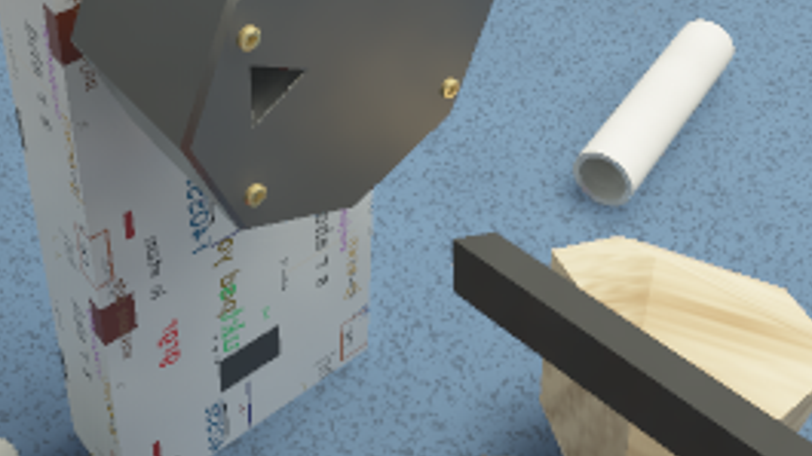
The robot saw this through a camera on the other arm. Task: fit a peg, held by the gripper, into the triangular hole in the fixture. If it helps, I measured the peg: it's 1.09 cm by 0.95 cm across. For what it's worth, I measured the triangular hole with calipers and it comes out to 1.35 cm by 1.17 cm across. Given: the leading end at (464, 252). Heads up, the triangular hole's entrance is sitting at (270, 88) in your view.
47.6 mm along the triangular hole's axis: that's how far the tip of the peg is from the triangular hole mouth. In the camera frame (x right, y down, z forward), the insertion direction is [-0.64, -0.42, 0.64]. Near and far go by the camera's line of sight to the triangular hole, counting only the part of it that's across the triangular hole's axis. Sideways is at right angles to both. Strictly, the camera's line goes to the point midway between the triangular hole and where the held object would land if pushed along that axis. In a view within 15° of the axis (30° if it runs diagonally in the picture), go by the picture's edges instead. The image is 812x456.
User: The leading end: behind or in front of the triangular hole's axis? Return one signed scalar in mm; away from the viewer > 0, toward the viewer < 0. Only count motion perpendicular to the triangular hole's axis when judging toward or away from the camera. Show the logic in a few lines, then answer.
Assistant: Leading end at (464, 252), triangular hole at (270, 88)
Gap along the axis ≈ 47.6 mm
Pushed straight in, it lands at (273, 89)
Its miss has a component of 2.6 px away from the viewer
Scale that way ≈ 3.63 px/mm
Offset = 2.6 / 3.63 = 0.7 mm
Answer: 0.7

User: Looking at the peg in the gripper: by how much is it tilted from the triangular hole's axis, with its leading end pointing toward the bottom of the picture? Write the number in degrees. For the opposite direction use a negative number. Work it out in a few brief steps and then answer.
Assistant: Leading end at (464, 252)
30 mm back along its center line: (633, 370)
If it were straight, that would be at (624, 389)
The difference has a component of 19.9 px toward the top of the picture
At about 7.75 px/mm, that's 19.9 / 7.75 = 2.6 mm
Its back end leans asin(2.6 / 30) = 5° that way, so its leading end points toward the bottom of the picture
Answer: 5

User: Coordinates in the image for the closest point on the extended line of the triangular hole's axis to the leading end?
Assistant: (461, 251)
